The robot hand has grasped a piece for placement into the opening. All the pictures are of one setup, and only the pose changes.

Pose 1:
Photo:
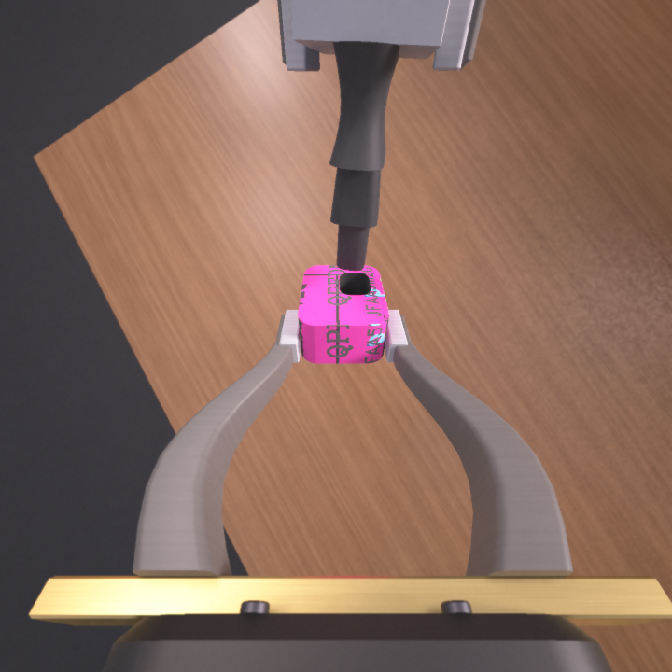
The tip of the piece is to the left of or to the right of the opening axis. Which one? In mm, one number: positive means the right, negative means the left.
-1.8
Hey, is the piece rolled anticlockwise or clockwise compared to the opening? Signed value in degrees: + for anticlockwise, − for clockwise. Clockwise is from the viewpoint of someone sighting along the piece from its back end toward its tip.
-9
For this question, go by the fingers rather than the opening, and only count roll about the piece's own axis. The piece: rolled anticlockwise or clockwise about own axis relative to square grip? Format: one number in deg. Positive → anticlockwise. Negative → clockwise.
13
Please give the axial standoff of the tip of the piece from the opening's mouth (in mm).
10.1 mm

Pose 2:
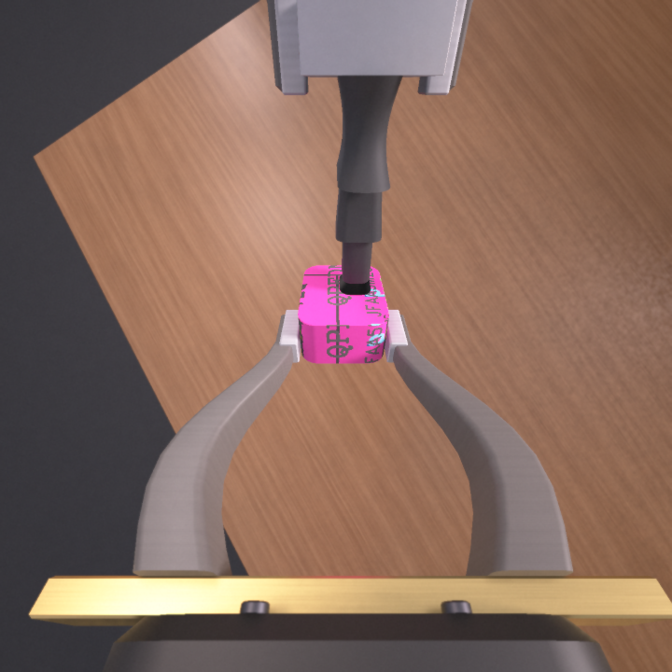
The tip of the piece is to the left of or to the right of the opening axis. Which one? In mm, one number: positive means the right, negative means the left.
0.0
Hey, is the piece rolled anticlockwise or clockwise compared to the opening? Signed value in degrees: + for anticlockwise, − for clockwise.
0
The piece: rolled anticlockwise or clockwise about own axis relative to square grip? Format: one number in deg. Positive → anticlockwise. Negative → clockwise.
0
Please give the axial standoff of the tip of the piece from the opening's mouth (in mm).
4.6 mm

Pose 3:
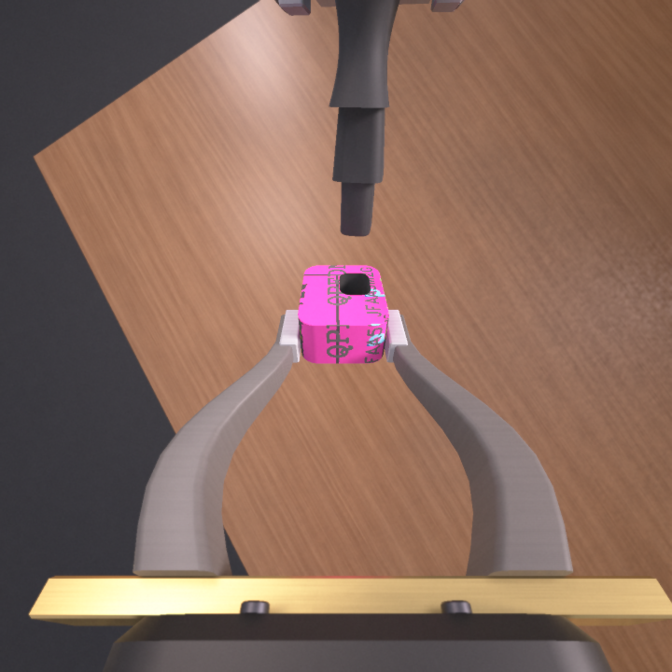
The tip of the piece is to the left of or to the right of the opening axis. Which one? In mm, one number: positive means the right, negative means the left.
-0.5
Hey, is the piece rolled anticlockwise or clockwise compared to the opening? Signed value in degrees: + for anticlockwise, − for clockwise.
-10
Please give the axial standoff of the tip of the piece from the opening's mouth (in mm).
22.8 mm

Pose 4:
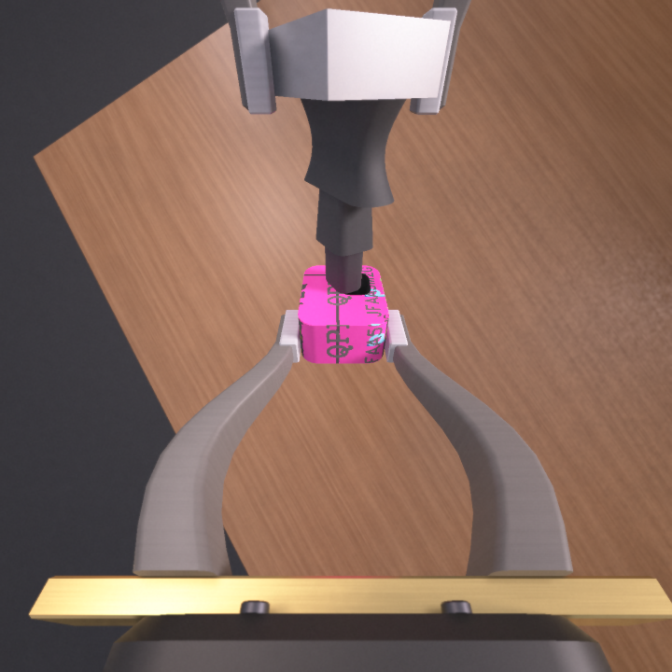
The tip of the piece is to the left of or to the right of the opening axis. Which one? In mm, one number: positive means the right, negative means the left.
-5.1
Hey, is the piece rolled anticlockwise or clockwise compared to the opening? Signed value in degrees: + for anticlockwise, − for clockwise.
29
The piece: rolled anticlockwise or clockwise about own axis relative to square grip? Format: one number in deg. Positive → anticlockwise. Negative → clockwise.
29
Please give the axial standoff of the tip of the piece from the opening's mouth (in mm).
0.2 mm

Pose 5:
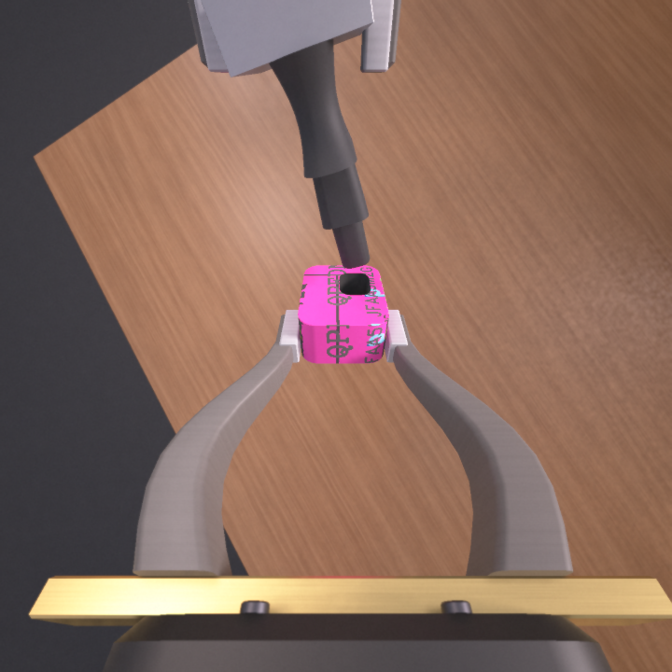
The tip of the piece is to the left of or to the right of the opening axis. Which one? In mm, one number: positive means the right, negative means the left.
-0.1
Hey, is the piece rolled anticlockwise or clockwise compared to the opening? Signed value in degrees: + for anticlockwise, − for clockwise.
0
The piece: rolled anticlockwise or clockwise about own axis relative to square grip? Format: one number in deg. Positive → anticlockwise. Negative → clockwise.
0
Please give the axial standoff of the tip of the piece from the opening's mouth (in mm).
11.8 mm

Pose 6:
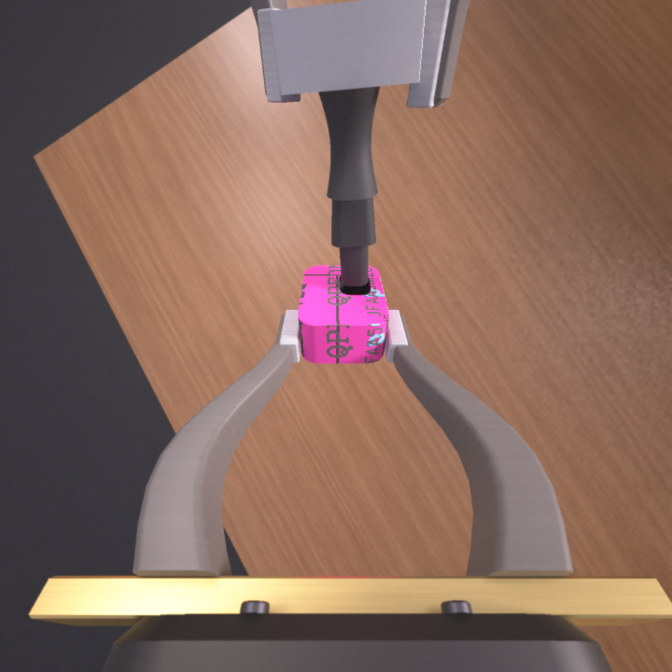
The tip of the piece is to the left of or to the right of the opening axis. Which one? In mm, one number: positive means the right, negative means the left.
-0.1
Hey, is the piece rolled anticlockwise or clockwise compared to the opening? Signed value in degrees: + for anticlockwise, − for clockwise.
-2
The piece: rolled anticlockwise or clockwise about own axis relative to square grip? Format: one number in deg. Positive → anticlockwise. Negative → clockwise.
31
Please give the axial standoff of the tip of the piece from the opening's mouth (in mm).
2.4 mm
